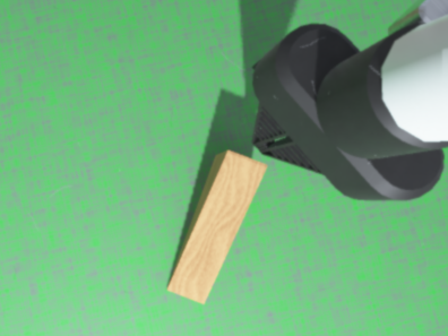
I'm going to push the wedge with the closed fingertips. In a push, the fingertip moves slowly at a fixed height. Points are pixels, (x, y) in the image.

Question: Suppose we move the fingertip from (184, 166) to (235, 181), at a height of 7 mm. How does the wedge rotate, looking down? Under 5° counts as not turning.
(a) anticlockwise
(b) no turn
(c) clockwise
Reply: c
